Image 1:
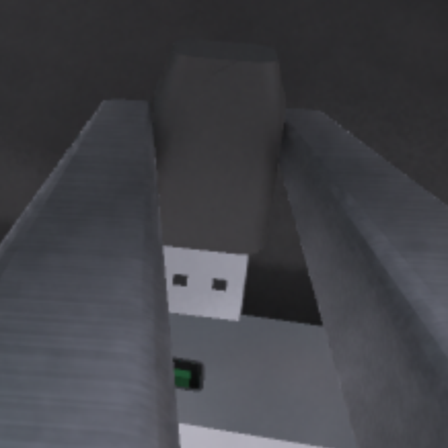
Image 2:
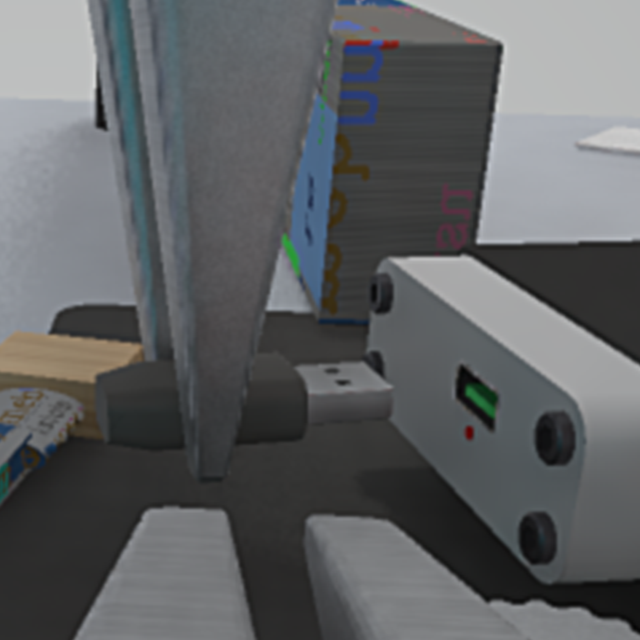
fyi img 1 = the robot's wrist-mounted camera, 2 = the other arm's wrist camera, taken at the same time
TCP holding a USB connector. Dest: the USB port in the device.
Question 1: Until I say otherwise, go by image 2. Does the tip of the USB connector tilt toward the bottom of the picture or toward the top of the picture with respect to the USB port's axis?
Up

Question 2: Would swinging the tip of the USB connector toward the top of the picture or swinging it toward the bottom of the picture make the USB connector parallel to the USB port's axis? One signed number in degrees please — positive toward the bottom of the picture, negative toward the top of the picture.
1.8

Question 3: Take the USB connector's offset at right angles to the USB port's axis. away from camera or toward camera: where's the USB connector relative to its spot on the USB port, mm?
away from camera, 4.4 mm

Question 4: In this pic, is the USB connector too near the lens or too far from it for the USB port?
Too far

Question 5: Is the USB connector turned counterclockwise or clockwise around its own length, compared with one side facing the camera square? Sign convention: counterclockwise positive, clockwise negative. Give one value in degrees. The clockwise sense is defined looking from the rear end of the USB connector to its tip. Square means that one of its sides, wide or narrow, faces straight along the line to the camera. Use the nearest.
-19.4

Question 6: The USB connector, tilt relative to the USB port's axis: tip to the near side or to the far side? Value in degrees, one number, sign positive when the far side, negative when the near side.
-1.2

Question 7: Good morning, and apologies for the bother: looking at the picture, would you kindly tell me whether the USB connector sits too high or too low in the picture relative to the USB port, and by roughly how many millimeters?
Too high, by 1.3 mm

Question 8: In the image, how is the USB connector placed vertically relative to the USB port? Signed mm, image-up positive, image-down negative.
+1.3 mm

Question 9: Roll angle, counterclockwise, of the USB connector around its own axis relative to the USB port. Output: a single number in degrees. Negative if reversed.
2.6
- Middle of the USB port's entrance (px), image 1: x=157, y=369
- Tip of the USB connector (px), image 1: x=195, y=306
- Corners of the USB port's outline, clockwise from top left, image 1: x=116, y=350, x=201, y=363, x=199, y=390, x=111, y=375
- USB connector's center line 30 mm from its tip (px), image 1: x=218, y=111
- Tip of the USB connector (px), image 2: x=377, y=389
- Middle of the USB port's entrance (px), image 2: x=476, y=395
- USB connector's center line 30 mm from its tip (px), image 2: x=161, y=404
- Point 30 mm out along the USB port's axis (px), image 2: x=258, y=404
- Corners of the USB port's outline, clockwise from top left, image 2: x=459, y=362, x=498, y=394, x=493, y=431, x=455, y=397
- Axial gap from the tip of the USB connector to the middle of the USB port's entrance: 12.0 mm
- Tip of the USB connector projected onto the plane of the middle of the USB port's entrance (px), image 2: x=462, y=386
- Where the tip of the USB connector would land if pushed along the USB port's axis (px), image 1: x=188, y=372

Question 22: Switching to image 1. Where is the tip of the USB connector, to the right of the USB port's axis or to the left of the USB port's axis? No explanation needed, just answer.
Right

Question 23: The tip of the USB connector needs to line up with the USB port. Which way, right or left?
Left
